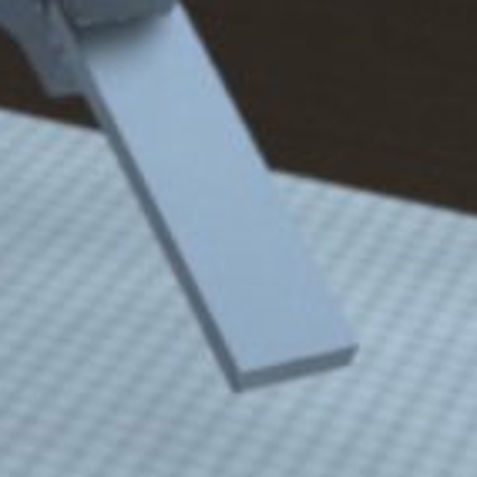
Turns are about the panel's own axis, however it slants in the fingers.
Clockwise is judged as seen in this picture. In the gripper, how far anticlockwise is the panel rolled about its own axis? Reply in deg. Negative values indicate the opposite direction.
+7
